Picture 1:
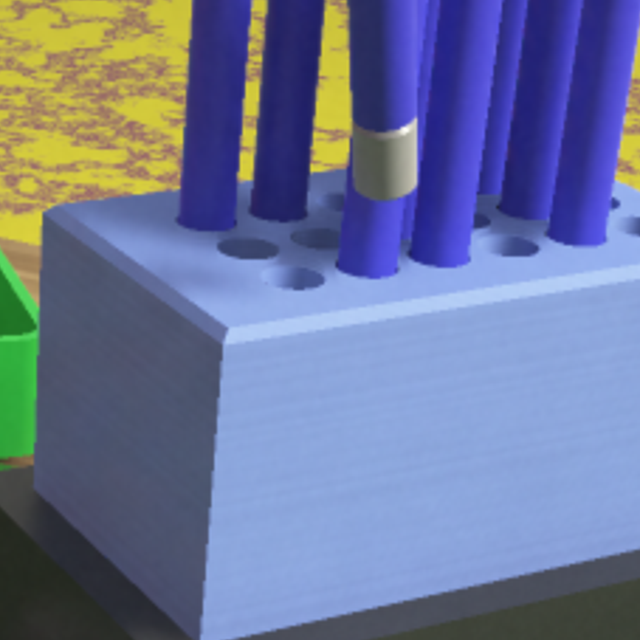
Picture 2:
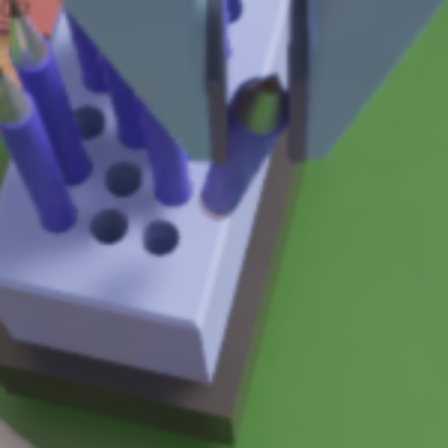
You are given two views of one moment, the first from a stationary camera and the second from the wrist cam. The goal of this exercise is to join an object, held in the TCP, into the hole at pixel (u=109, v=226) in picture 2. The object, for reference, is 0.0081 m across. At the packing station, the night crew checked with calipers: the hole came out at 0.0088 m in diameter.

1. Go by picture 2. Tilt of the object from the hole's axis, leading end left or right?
left
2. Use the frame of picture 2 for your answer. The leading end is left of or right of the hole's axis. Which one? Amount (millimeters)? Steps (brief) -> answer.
Leading end at [217, 201], hole at [109, 226]
Gap along the axis ≈ 16.1 mm
Pushed straight in, it lands at [220, 231]
Its miss has a component of 107.8 px right
Scale that way ≈ 4.48 px/mm
Offset = 107.8 / 4.48 = 24.1 mm
Answer: right, 24.1 mm
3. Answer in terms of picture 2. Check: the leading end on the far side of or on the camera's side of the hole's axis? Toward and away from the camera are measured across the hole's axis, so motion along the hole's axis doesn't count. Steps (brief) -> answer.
Picture 2: leading end at [217, 201], hole at [109, 226]
Picture 1: leading end at [385, 188], hole at [248, 248]
Let g be the gap along the axis, d the offset away from picture 2's camera, and s the offset to the right in picture 2
s ≈ 24.1 mm
In picture 2 it looks -2.1 mm out along the axis: 0.41 g + 0.91 d - 0.1 s = -2.1
In picture 1 it looks 8.8 mm out along the axis: 0.94 g + 0.29 d - 0.18 s = 8.8
Solving: g = 16.1 mm, d = -6.9 mm
Answer: camera's side
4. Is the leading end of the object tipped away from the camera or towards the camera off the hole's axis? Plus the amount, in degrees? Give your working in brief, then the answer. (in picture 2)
Leading end at [217, 201]
50 mm back along its center line: [236, 162]
If it were straight, that would be at [205, 78]
The difference has a component of 81.6 px towards the camera
At about 5.44 px/mm, that's 81.6 / 5.44 = 15.0 mm
Its top leans asin(15.0 / 50) = 17° that way, so its leading end points away from the camera
Answer: away, 17°
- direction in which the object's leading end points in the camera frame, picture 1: [0.11, 0.69, 0.71]
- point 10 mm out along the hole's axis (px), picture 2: [103, 208]
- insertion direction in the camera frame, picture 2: [0.05, 0.26, 0.96]
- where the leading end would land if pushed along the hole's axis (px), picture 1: [372, 306]
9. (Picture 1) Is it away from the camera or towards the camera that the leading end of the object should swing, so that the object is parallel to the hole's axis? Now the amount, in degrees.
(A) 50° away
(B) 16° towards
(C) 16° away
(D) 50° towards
B
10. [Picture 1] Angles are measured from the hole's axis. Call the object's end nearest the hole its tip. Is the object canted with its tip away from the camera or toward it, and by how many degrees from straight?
Tip away from the camera, 16°
